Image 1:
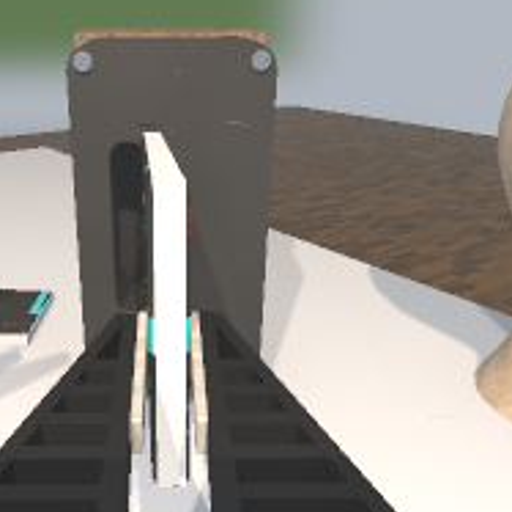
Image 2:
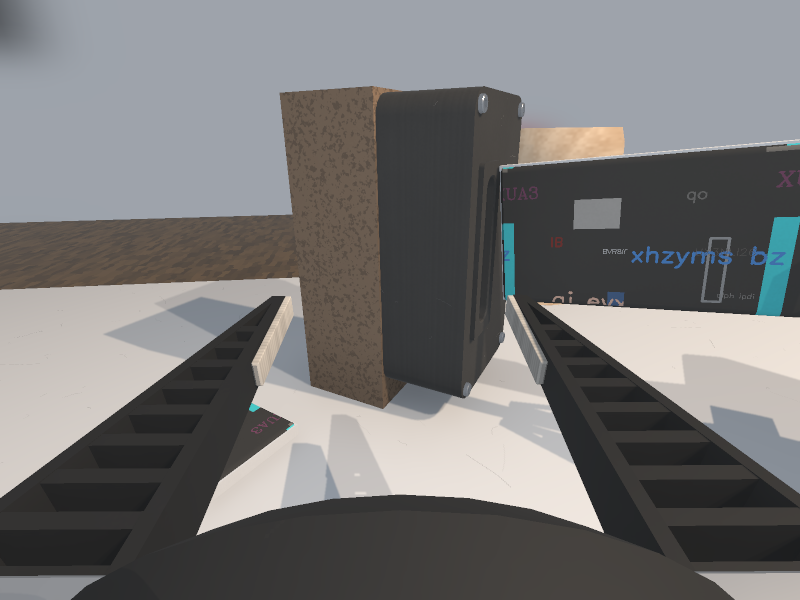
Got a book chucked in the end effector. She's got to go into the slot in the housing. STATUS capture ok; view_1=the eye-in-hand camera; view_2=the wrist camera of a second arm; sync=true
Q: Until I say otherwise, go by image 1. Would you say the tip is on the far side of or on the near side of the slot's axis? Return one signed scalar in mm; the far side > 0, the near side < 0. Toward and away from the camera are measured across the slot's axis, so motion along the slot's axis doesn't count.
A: -6
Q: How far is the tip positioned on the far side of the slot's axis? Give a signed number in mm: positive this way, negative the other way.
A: -6
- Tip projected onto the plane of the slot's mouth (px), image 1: (153, 216)
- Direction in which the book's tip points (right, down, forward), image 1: [-0.05, -0.33, 0.94]
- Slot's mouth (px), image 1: (129, 232)
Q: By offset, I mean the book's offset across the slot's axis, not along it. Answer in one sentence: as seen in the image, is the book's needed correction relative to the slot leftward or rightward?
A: Its needed correction is leftward.
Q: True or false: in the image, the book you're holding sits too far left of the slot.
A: False
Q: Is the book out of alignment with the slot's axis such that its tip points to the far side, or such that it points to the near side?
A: Far side
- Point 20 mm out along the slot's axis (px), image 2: (537, 258)
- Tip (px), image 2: (502, 236)
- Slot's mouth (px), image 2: (487, 253)
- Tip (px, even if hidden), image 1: (153, 219)
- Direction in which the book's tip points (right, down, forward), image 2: [-0.89, -0.06, 0.45]
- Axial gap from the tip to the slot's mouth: 4 mm
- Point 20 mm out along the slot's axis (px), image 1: (127, 251)
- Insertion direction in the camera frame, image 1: [-0.02, -0.42, 0.91]
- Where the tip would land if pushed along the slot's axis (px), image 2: (494, 235)
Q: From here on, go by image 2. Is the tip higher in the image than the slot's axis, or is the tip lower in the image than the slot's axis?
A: Higher
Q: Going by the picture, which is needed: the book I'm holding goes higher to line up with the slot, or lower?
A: lower
